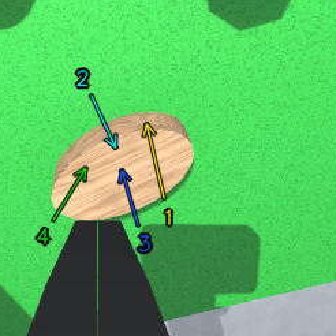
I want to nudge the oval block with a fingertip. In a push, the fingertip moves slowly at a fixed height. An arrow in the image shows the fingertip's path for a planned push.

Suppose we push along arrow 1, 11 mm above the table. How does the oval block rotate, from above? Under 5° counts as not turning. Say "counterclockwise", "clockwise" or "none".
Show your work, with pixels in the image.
The push goes from (164, 198) to (146, 124).
In the image, it goes mostly up.
The center of mass is at (120, 166). Projected to the push's height, it's at (119, 162).
The push's line passes right of the center of mass.
Pushing up, right of the center of mass, turns it counterclockwise.
Answer: counterclockwise
